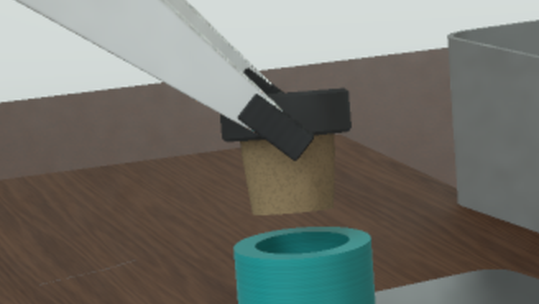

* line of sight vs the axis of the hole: 77°
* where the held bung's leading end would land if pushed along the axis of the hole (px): x=295, y=243
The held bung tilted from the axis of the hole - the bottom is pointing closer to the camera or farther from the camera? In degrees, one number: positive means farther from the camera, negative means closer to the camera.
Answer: -9
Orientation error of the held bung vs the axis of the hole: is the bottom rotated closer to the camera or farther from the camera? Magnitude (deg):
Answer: closer, 9°
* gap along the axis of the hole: 9.2 mm
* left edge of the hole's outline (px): x=254, y=246
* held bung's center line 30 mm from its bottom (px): x=284, y=103
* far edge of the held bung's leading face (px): x=293, y=209
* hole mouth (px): x=302, y=242
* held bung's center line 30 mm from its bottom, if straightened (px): x=285, y=104
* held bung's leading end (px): x=293, y=211
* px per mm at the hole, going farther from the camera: 0.8
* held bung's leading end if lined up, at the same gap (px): x=299, y=210
